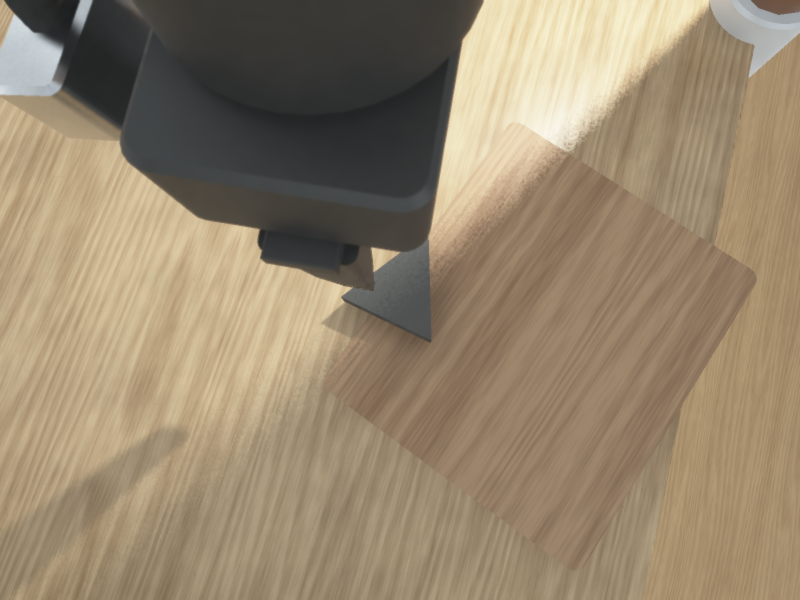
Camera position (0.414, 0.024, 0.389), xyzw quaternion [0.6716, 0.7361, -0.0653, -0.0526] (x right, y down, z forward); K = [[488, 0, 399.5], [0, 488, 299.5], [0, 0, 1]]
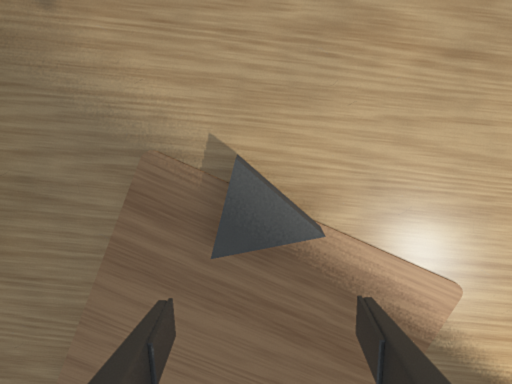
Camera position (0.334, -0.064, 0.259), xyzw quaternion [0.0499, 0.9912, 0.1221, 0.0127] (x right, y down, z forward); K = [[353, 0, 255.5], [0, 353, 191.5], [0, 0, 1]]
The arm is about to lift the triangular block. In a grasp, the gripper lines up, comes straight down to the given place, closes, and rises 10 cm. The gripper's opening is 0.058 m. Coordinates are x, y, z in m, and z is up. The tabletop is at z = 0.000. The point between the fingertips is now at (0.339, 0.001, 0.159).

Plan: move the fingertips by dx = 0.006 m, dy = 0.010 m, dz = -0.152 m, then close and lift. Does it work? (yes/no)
no

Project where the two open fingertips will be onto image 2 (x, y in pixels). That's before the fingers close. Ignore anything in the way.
(216, 209) and (294, 208)

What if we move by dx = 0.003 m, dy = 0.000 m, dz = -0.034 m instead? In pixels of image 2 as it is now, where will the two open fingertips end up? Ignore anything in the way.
(188, 268) and (327, 266)

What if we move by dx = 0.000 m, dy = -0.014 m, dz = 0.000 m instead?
(167, 278) and (354, 275)

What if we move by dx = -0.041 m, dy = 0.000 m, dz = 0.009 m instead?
(304, 324) and (505, 322)

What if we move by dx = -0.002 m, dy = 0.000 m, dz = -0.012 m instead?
(189, 296) and (354, 294)

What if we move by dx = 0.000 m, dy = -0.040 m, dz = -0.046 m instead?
(185, 168) and (323, 165)

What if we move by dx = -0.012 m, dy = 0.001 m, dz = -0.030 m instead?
(223, 273) and (367, 270)

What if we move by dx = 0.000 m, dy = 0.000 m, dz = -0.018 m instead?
(186, 287) and (342, 285)
